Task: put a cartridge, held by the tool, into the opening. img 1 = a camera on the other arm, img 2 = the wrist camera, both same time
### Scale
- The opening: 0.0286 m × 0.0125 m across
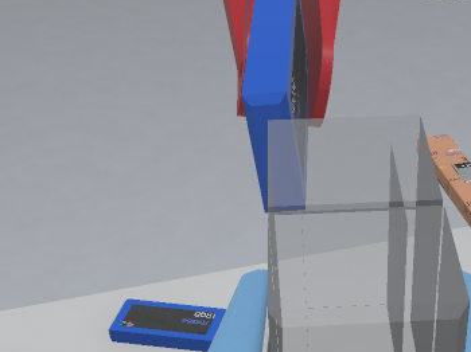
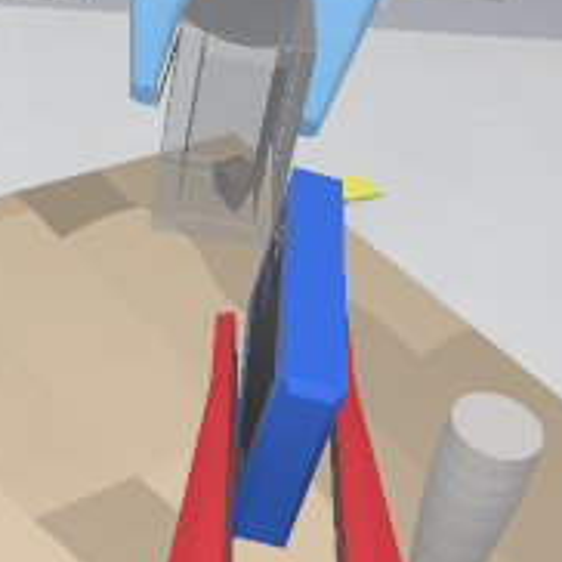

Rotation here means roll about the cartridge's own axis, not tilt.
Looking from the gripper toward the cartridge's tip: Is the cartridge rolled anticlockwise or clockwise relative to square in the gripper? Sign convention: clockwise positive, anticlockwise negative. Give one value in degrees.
17

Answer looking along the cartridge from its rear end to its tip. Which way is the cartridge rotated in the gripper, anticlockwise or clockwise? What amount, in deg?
Clockwise, 17°

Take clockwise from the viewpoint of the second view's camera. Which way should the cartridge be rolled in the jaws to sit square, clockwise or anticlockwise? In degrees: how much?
Anticlockwise, 17°

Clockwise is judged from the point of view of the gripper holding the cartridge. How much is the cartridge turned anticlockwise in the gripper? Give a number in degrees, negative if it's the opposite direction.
-17
